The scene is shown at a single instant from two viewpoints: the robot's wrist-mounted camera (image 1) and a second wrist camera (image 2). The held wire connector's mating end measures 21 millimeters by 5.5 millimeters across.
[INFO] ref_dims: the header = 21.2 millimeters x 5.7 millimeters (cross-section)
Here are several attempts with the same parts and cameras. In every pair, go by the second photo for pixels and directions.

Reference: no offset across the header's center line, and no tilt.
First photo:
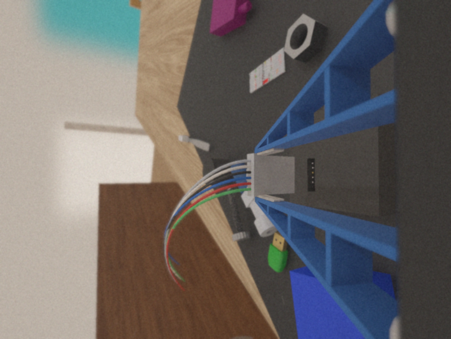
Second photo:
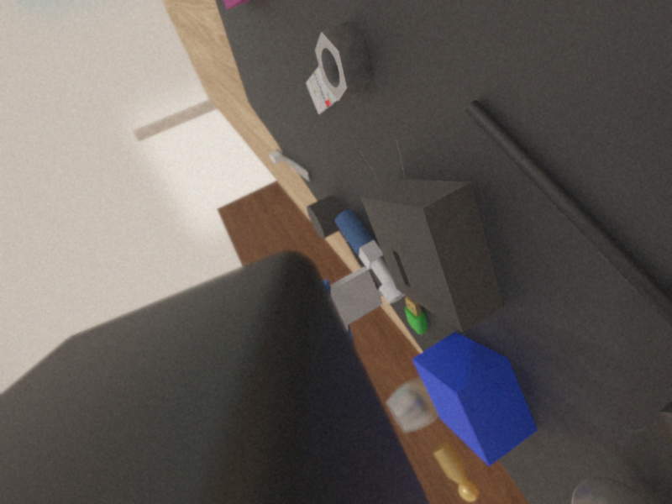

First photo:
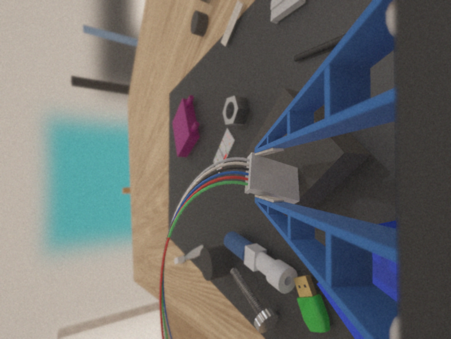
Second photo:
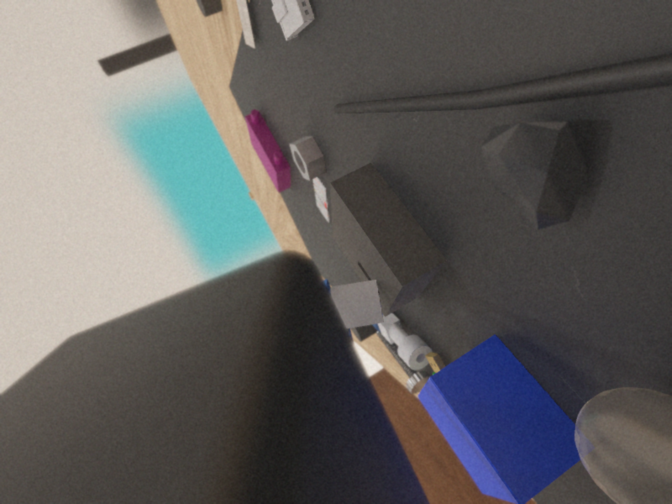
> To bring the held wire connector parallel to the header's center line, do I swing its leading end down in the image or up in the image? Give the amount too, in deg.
20 degrees up

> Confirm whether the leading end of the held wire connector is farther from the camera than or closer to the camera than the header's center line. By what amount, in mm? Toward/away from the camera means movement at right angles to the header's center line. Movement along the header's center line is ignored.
11.0 mm closer

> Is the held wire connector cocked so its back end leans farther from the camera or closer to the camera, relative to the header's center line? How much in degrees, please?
5 degrees farther

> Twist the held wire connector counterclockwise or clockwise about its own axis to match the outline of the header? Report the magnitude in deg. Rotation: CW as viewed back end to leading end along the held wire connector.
17 degrees counterclockwise

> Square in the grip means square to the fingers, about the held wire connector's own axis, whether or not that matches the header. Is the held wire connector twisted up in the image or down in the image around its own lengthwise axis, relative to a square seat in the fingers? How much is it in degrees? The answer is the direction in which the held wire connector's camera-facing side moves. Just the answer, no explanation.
27 degrees up

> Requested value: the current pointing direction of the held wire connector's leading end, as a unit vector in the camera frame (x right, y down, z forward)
[0.99, -0.16, 0.04]

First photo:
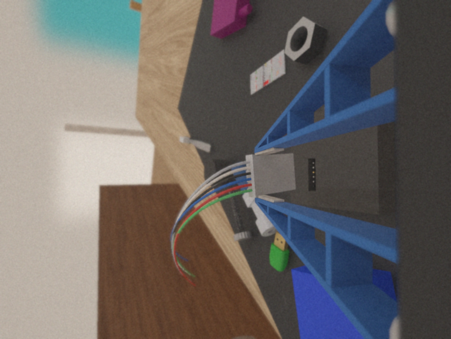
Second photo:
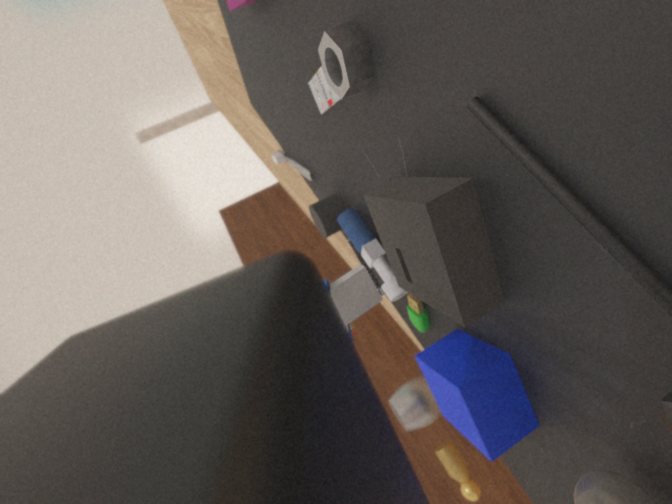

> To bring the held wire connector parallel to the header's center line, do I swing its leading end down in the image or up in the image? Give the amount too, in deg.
5 degrees down

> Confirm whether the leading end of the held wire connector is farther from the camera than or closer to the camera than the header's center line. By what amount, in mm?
2.2 mm closer

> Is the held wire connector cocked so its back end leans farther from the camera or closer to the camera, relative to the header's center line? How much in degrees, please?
3 degrees farther

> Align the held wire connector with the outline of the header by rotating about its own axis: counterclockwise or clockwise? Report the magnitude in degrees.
0 degrees

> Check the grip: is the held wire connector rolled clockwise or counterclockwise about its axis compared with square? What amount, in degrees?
0 degrees

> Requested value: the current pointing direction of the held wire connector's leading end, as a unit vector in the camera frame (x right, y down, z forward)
[0.83, -0.54, 0.14]
